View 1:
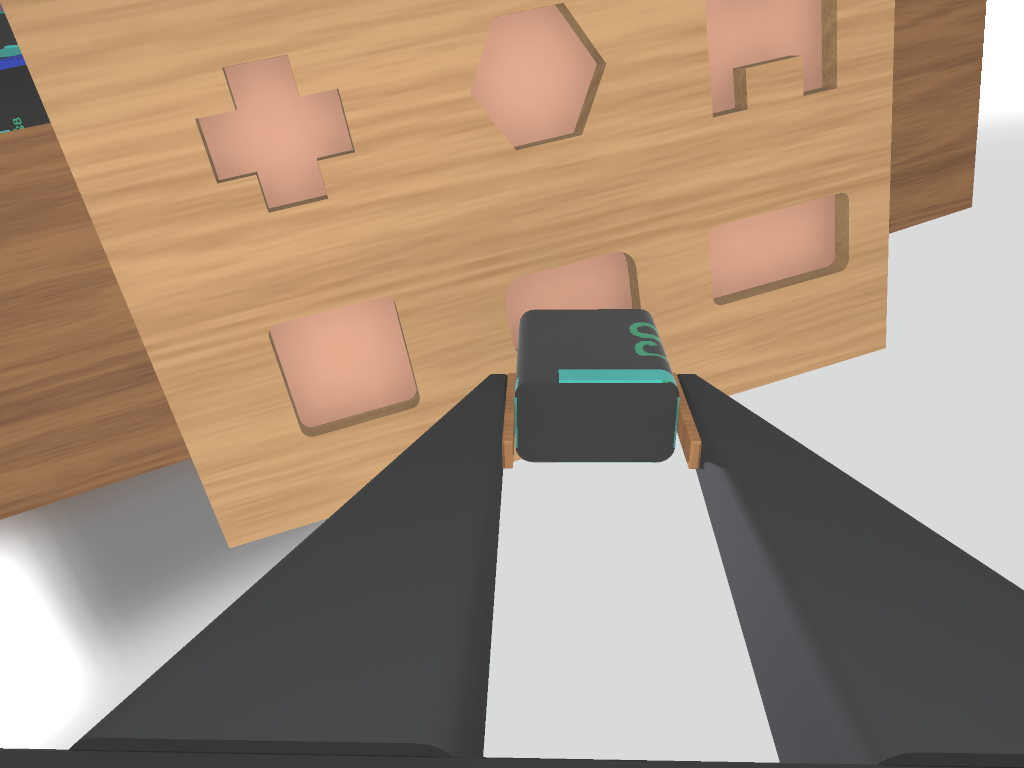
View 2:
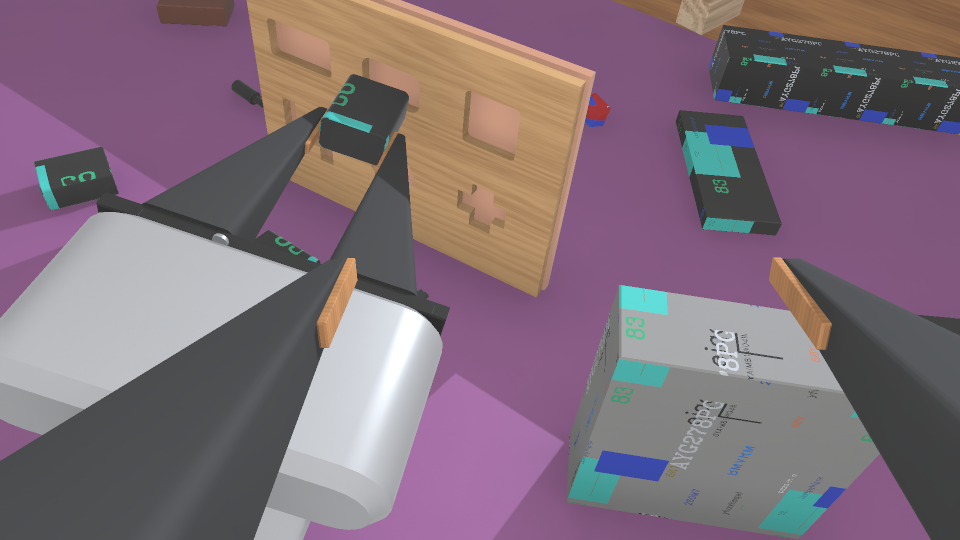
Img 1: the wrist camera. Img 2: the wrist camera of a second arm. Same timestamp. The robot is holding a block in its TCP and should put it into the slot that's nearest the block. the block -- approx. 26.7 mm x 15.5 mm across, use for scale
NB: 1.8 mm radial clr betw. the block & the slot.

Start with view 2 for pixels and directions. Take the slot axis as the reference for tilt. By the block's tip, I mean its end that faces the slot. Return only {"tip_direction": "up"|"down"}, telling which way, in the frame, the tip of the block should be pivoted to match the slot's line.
{"tip_direction": "down"}
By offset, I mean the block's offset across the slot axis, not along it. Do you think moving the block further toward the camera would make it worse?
Yes
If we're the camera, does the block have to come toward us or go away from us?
away from us
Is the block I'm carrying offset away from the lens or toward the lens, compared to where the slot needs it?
It's offset toward the lens.
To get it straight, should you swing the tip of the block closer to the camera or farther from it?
closer
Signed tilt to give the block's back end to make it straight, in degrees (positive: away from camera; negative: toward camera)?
+12°
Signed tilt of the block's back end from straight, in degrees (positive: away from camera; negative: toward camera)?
-12°
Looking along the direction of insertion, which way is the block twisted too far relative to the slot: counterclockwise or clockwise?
clockwise
